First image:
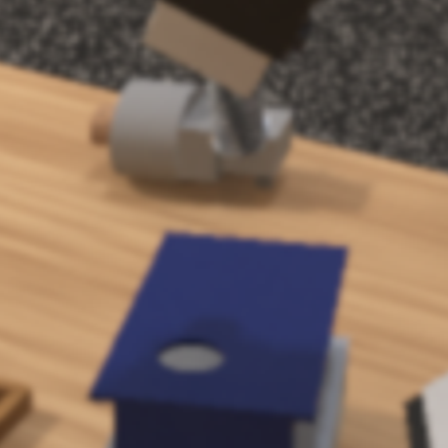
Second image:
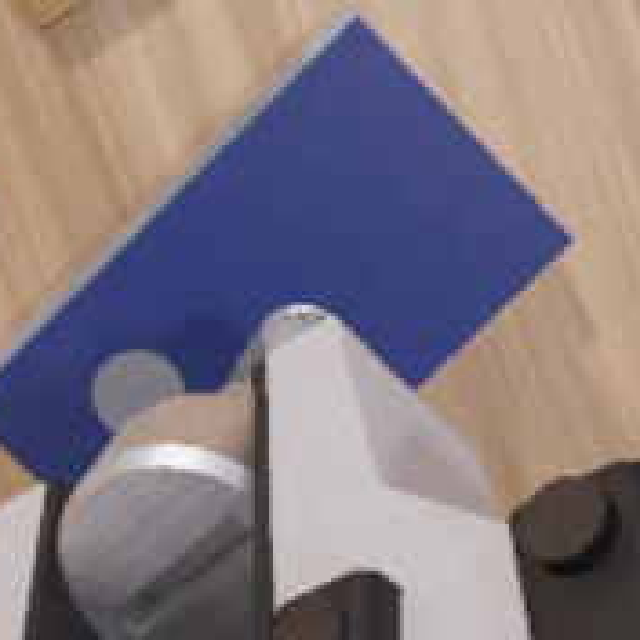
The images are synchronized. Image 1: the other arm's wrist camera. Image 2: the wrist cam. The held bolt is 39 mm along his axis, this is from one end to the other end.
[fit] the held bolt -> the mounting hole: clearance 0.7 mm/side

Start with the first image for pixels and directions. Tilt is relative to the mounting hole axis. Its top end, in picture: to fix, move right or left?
right

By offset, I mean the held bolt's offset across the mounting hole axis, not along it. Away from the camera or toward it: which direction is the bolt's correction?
Toward the camera.

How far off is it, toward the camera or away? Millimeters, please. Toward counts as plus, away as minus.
-21 mm

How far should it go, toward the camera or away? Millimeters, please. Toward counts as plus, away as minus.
+21 mm

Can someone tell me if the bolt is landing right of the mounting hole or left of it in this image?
It's landing right of it.

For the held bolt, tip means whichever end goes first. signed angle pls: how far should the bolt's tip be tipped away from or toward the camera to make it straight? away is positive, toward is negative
-18°

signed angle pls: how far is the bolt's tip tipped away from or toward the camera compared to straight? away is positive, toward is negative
+18°

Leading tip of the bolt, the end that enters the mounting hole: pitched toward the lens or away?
Away
